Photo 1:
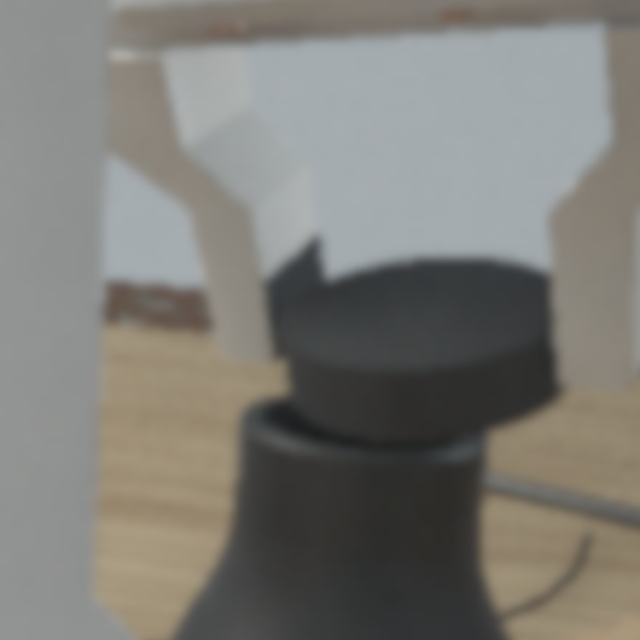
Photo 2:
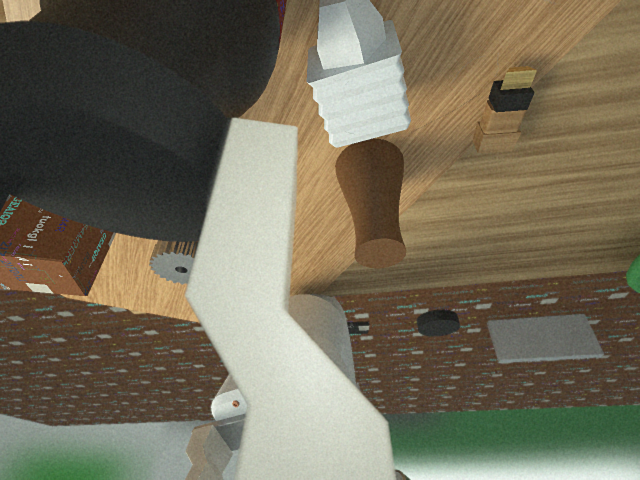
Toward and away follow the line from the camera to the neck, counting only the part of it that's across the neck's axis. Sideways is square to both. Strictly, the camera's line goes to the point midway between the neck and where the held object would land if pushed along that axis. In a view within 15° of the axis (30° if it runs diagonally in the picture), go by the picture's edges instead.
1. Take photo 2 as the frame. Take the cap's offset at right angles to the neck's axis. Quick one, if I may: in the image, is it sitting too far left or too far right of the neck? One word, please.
right

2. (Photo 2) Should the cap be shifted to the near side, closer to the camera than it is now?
No

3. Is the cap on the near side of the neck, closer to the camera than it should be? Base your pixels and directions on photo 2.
Yes

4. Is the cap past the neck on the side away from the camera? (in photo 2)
No

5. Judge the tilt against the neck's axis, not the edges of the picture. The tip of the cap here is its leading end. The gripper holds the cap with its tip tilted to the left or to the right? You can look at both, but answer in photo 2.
The tip is tilted to the left.

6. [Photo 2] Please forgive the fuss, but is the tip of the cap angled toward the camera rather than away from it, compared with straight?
Yes
